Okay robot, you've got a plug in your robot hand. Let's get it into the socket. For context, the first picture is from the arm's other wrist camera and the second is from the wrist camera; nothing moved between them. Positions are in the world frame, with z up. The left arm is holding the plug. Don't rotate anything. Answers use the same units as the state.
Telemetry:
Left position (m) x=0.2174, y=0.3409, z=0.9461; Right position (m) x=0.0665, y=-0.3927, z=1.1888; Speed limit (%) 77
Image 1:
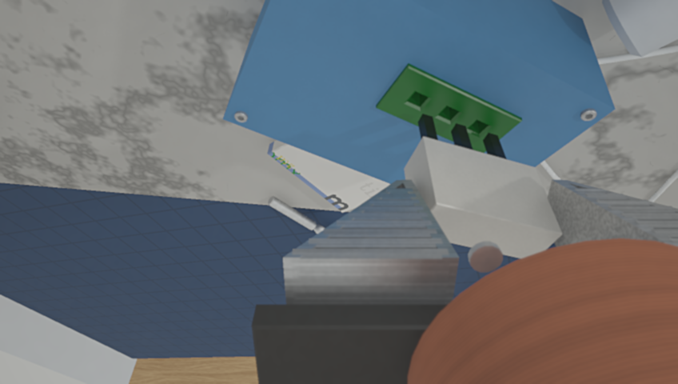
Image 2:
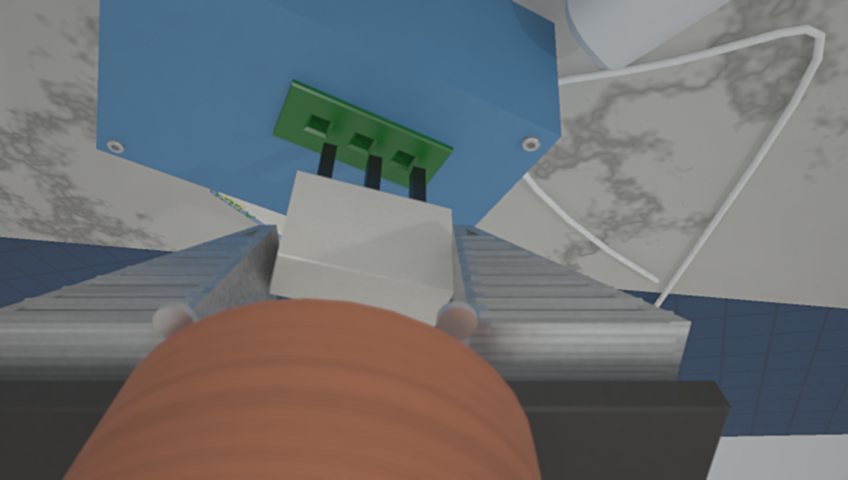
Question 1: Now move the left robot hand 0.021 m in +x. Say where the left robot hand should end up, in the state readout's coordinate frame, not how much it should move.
x=0.2384, y=0.3409, z=0.9461
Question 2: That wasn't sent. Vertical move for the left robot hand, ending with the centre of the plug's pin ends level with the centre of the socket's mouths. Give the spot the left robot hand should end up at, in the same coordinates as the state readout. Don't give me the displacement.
x=0.2174, y=0.3409, z=0.9430
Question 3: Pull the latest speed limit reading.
77%
